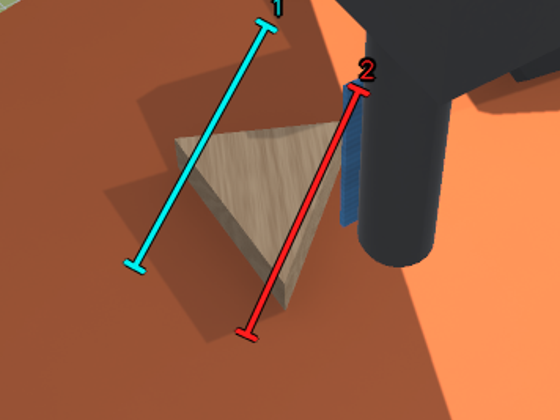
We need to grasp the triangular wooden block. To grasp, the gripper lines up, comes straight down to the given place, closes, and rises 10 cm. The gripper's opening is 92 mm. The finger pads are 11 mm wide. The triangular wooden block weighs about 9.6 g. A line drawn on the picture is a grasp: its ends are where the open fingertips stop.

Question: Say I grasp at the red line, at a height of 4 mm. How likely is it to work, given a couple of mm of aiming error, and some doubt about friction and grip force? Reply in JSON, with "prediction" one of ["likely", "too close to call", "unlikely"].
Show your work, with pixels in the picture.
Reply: Open fingertips: (246, 334) and (358, 89)
Way in: clear.
The fingers overlap it by 8 mm from their tips.
Width at the pads: 56 mm
Once gripped, the pads press on it about 15° from head-on.
Weight: about 9.6 g
Center of mass: (269, 192), 12 mm horizontally from the middle of where it's gripped
The pads can hold that.
Answer: {"prediction": "likely"}
